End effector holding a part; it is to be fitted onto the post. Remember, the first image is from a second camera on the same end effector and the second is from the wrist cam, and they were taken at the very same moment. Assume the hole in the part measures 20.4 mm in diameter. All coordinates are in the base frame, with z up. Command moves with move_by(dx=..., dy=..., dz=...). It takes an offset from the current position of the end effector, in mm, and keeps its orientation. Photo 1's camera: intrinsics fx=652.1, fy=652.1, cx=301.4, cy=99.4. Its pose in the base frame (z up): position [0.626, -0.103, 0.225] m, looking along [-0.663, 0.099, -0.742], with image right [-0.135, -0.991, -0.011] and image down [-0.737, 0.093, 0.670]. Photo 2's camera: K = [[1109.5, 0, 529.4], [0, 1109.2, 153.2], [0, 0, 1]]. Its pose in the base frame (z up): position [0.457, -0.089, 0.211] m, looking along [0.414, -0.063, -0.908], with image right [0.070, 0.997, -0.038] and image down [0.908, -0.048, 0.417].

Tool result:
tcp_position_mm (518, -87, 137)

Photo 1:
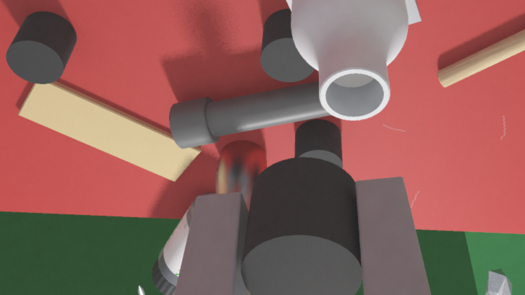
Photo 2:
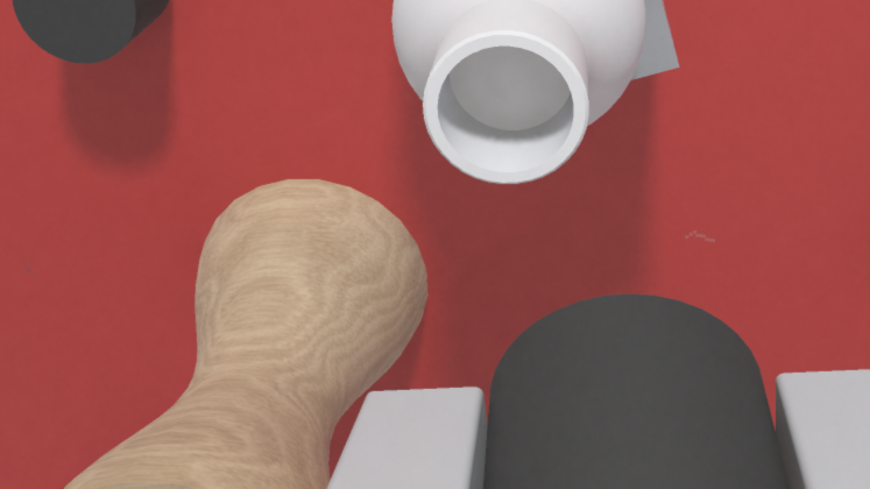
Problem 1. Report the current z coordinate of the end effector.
137 mm
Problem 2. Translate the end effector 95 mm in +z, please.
move_by(dx=0, dy=0, dz=95)
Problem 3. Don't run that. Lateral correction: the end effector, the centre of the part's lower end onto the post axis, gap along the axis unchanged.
move_by(dx=-10, dy=-12, dz=0)
